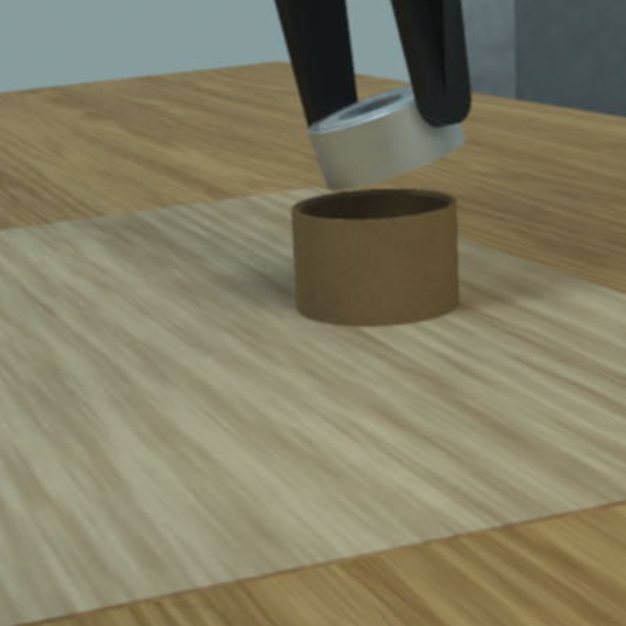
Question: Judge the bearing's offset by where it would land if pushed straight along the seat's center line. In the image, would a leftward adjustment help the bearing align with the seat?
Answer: Yes
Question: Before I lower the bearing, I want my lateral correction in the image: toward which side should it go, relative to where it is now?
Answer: The left.
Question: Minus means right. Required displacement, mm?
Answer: 6.0 mm
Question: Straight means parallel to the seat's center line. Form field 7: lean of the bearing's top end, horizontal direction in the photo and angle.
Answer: Left, 17°
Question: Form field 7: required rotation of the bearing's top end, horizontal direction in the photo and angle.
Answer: Right, 17°
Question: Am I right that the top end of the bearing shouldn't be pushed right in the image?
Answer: No
